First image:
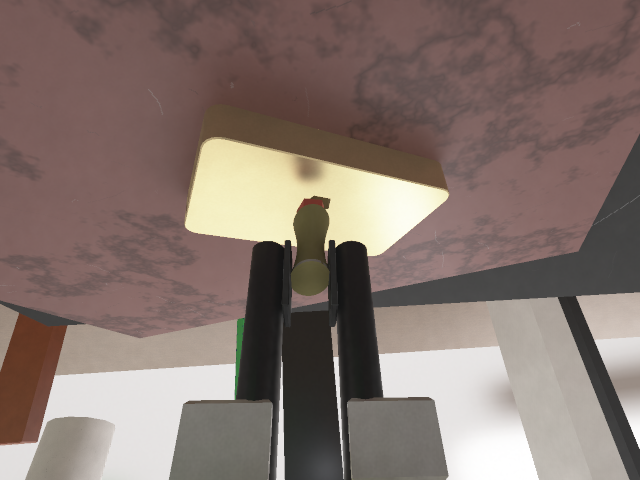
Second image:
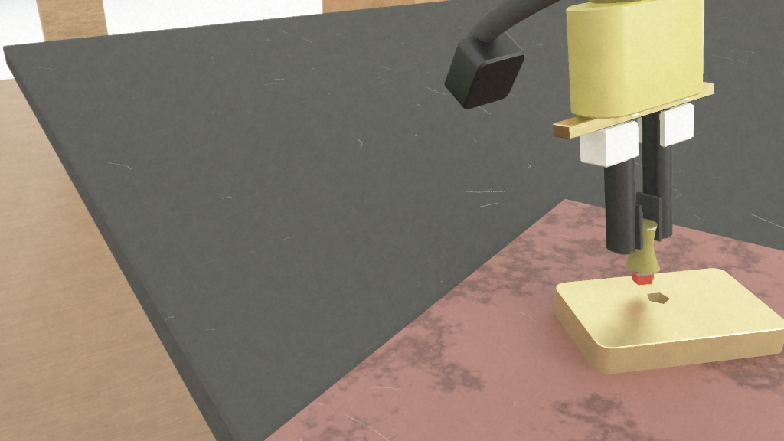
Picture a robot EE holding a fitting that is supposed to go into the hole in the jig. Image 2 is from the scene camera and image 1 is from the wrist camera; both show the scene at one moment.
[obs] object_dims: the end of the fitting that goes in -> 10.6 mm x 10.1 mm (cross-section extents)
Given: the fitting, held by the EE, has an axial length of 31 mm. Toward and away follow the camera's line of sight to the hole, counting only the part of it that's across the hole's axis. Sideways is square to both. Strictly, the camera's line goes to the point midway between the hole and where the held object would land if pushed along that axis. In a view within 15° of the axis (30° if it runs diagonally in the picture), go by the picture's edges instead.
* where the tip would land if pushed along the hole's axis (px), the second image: (641, 292)
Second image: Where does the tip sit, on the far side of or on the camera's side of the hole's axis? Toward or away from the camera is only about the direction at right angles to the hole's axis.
far side
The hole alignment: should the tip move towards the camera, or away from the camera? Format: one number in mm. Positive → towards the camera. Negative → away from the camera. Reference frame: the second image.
2.4
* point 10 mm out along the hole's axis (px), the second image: (660, 280)
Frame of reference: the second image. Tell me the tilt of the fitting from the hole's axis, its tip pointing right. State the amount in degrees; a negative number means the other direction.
11
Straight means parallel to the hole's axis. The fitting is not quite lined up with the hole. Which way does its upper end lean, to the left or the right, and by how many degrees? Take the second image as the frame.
To the left, 11°
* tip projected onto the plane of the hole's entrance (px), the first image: (310, 192)
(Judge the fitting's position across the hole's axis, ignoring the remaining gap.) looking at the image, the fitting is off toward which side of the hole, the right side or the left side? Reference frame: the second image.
the left side
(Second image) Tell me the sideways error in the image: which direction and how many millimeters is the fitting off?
Left, 8.0 mm
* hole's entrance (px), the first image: (317, 203)
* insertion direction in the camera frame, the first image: [-0.07, -0.87, 0.48]
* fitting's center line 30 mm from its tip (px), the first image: (309, 275)
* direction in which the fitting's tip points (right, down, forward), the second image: [0.17, 0.94, 0.31]
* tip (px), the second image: (643, 281)
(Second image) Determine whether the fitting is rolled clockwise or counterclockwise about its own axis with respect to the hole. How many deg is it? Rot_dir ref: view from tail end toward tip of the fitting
counterclockwise, 15°
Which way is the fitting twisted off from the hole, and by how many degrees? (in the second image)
Counterclockwise, 15°
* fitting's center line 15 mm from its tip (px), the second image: (641, 253)
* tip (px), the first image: (311, 207)
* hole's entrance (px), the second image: (657, 297)
